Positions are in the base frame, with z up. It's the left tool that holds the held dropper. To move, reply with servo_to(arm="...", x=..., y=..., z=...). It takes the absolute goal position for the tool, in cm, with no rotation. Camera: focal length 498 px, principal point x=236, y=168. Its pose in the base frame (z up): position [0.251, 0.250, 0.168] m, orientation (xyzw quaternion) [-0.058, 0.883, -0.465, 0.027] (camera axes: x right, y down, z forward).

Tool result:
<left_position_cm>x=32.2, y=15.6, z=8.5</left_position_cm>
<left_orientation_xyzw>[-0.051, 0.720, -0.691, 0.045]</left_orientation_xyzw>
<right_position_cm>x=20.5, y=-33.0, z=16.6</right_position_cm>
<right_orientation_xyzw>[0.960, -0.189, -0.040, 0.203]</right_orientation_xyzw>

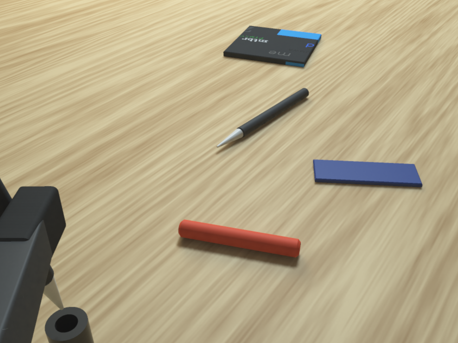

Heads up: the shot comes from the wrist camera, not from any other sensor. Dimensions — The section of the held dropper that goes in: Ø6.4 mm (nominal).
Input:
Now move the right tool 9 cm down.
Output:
servo_to(arm="right", x=20.5, y=-33.0, z=7.6)
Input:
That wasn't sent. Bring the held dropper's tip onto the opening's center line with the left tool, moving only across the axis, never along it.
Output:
servo_to(arm="left", x=32.2, y=15.6, z=8.5)
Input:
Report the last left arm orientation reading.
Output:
[-0.051, 0.720, -0.691, 0.045]
